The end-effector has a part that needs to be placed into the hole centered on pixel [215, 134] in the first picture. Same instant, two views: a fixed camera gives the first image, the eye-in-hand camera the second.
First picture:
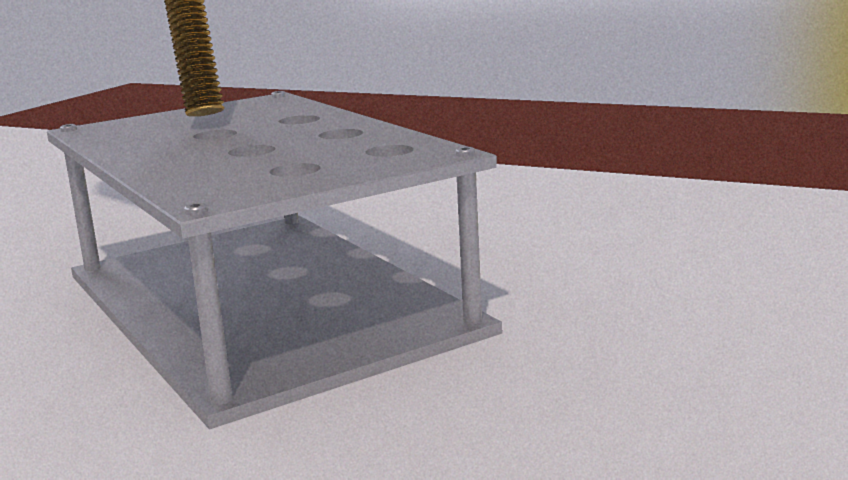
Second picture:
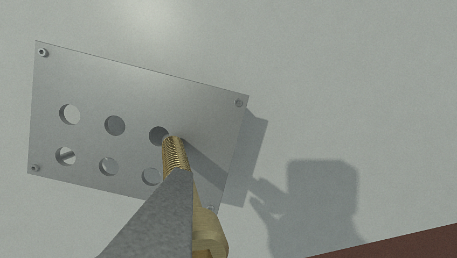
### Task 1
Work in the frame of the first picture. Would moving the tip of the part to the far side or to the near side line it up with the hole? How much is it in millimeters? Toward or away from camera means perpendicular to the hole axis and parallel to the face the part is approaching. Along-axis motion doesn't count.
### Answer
near side, 9.8 mm
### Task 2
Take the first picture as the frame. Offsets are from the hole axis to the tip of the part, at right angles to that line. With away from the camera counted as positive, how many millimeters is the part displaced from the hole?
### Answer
9.8 mm
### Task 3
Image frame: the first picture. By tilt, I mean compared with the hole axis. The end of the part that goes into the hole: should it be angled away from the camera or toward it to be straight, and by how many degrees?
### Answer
Away from the camera, 21.2°
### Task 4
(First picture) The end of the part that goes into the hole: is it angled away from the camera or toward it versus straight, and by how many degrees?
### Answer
Toward the camera, 21.2°
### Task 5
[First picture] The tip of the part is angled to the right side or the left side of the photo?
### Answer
It is angled to the right side.
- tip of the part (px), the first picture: (205, 112)
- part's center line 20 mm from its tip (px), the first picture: (192, 46)
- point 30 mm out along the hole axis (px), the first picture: (202, 29)
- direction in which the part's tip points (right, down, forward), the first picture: [0.19, 0.98, -0.03]
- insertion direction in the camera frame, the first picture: [0.06, 0.95, 0.32]
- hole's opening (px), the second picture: (159, 136)
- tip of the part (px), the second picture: (172, 144)
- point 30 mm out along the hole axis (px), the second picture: (134, 151)
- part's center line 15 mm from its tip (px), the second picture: (174, 156)
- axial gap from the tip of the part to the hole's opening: 4.9 mm
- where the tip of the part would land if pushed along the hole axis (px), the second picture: (174, 142)
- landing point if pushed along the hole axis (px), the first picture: (207, 128)
